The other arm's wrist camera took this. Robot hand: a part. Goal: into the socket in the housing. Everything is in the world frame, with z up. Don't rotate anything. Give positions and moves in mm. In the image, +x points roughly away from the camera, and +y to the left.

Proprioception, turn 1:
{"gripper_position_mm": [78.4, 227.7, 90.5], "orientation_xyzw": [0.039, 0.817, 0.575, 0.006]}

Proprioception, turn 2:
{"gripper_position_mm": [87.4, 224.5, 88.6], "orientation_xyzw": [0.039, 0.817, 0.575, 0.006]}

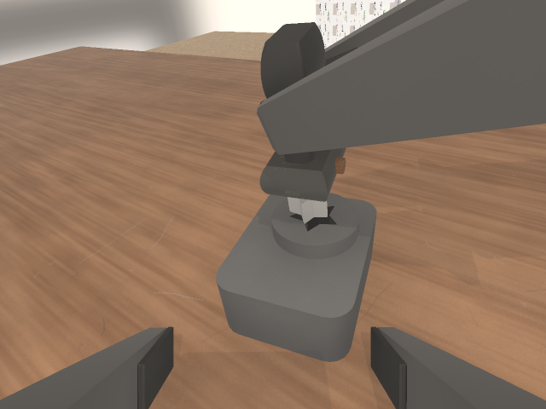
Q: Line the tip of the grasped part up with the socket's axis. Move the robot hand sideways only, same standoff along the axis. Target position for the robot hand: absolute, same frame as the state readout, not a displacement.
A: [86.4, 222.4, 88.6]

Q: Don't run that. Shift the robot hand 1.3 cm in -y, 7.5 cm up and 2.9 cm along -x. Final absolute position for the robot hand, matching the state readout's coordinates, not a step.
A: [58.4, 211.5, 163.6]
